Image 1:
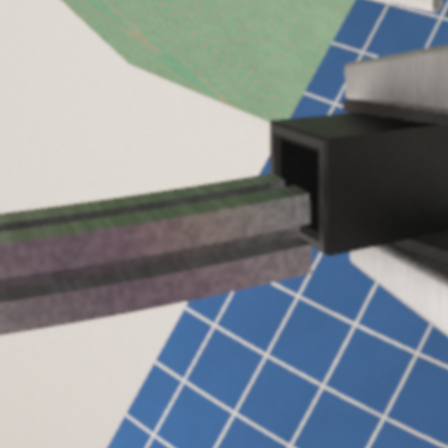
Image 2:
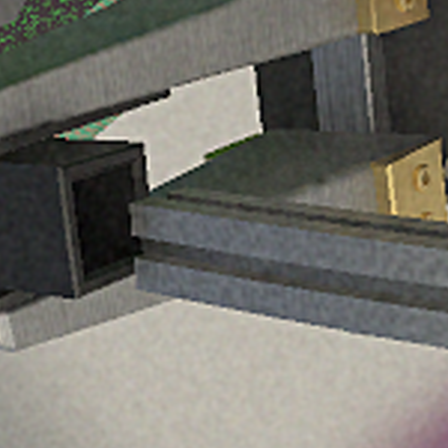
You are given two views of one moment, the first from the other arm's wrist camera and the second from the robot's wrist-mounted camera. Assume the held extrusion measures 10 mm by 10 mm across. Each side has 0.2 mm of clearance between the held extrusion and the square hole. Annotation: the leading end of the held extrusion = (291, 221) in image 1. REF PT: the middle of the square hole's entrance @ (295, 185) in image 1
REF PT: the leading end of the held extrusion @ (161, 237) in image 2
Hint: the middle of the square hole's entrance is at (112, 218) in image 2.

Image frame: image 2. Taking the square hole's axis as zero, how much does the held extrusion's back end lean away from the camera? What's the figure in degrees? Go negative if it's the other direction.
-0.8
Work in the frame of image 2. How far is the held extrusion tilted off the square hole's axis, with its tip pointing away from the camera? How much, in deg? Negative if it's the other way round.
+0.8
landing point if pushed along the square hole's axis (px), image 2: (141, 235)
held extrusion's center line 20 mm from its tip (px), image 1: (132, 251)
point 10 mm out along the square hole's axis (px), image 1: (223, 195)
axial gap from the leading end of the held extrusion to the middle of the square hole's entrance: 3 mm
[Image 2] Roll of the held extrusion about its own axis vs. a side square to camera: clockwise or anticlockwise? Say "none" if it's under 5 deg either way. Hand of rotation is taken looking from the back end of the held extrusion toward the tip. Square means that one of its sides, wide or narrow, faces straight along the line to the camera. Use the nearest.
anticlockwise
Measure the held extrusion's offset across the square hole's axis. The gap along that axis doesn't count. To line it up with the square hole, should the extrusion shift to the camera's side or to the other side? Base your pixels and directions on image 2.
the camera's side
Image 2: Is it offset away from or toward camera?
Away
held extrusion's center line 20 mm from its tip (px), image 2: (297, 260)
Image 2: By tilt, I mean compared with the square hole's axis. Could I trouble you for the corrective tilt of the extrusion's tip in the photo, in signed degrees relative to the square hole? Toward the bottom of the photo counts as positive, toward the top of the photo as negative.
+3.3°
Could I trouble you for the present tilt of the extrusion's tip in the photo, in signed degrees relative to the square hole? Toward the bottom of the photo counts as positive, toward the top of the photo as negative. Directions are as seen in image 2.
-3.3°
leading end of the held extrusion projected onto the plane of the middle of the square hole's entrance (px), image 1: (313, 217)
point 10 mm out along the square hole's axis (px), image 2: (176, 224)
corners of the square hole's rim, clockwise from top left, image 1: (276, 139), (316, 153), (316, 235), (276, 214)
